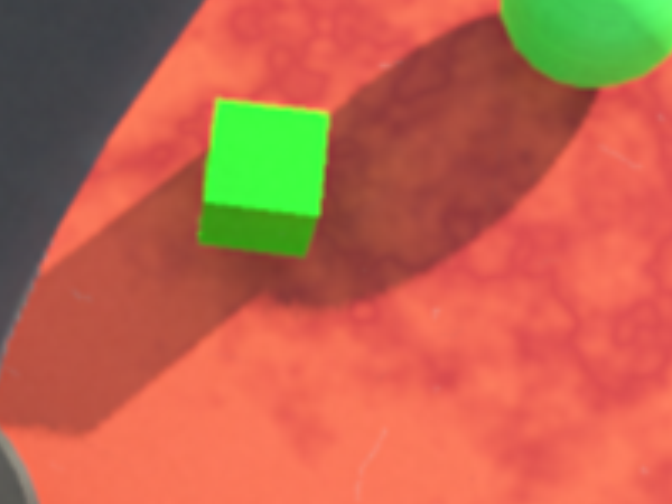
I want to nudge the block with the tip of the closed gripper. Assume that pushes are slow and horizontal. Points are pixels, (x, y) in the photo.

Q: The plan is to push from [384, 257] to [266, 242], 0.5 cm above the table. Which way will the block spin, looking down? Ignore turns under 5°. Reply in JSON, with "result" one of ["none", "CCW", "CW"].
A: {"result": "CW"}

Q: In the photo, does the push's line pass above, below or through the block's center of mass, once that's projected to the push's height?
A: Below it

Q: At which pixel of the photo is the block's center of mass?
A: [261, 179]

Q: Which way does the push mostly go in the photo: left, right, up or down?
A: left
